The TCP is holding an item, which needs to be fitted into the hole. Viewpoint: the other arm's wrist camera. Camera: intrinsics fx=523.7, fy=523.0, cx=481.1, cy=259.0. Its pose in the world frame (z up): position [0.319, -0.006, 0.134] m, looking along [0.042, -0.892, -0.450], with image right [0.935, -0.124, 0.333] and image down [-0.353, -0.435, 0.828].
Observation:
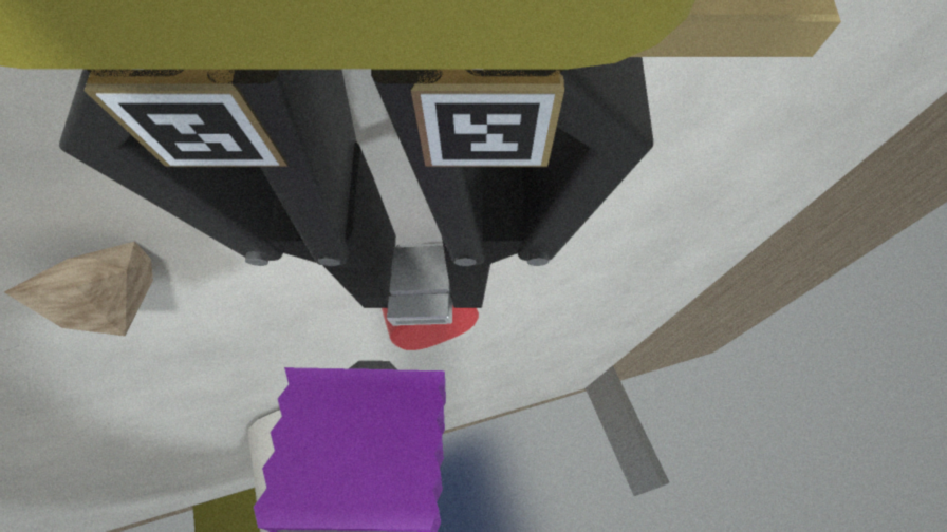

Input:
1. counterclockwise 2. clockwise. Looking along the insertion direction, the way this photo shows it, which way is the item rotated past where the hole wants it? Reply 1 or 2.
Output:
2
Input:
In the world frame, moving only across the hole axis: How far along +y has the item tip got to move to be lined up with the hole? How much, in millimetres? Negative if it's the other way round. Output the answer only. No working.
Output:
-20
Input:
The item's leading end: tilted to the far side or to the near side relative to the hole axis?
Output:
far side
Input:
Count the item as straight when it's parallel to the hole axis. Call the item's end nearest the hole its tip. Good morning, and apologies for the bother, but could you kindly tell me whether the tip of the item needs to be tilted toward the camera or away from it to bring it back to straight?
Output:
Toward
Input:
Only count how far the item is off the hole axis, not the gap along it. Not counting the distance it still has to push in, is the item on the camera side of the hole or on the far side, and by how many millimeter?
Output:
On the camera side, 18 mm.
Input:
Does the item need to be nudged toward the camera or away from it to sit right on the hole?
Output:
Away from it
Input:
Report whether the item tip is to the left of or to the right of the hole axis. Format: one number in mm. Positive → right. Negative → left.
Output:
-11
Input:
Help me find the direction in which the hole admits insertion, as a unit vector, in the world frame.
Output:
[0.35, 0.00, -0.94]
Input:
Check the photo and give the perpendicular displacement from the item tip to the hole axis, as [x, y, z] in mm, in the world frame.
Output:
[4.6, -20.3, 1.7]
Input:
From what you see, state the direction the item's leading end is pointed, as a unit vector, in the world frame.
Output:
[0.33, -0.12, -0.94]
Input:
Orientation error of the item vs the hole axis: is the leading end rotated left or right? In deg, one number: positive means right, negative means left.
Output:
1
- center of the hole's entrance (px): [419, 321]
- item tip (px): [374, 361]
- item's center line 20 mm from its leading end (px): [363, 449]
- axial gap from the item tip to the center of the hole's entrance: 17 mm
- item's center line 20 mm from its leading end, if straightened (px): [365, 451]
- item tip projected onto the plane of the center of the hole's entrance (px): [381, 295]
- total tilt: 7 degrees
